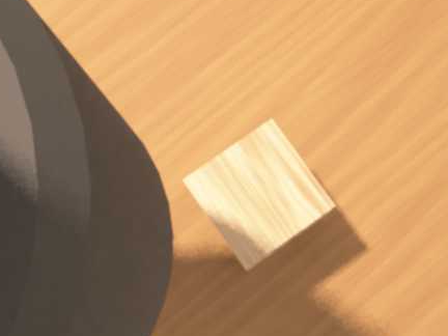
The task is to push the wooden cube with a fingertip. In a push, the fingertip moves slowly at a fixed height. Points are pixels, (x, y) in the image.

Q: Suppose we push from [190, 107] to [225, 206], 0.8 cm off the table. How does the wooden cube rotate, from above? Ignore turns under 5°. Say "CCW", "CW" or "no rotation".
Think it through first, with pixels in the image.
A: In the image, it goes mostly down.
The center of mass is at [258, 200].
The push's line passes left of the center of mass.
Pushing down, left of the center of mass, turns it counterclockwise.
Answer: CCW
